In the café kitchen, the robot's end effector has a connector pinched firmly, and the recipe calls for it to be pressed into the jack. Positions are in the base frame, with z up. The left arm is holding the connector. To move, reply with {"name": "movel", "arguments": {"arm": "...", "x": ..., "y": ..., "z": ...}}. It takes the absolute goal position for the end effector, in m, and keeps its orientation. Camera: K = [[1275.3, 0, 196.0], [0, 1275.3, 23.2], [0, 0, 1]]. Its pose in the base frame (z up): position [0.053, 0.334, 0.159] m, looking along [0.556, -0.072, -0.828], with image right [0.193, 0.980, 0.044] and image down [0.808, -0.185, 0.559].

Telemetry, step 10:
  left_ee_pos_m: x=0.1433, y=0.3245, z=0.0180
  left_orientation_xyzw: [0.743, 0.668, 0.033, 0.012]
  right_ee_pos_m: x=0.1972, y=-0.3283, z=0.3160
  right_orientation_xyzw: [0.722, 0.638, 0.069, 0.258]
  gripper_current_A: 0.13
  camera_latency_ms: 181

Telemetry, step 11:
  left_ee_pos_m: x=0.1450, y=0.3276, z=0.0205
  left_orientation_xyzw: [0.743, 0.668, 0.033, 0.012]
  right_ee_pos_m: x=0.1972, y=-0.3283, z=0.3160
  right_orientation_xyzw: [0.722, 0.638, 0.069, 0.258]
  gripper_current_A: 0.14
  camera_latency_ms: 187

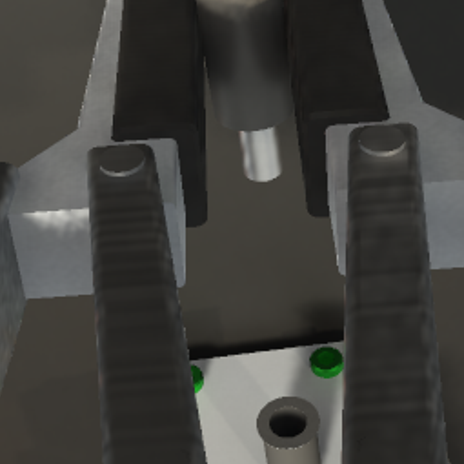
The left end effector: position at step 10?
x=0.1433, y=0.3245, z=0.0180
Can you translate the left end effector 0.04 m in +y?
{"name": "movel", "arguments": {"arm": "left", "x": 0.1450, "y": 0.3676, "z": 0.0205}}
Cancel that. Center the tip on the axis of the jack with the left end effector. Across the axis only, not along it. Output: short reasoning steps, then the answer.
Now at x=0.1450, y=0.3276, z=0.0205
Move by x=-0.0001, y=-0.0017, z=0.0019
x: 0.1450 - 0.0001 = 0.1449
y: 0.3276 - 0.0017 = 0.3259
z: 0.0205 + 0.0019 = 0.0224
=> {"name": "movel", "arguments": {"arm": "left", "x": 0.1449, "y": 0.3259, "z": 0.0224}}
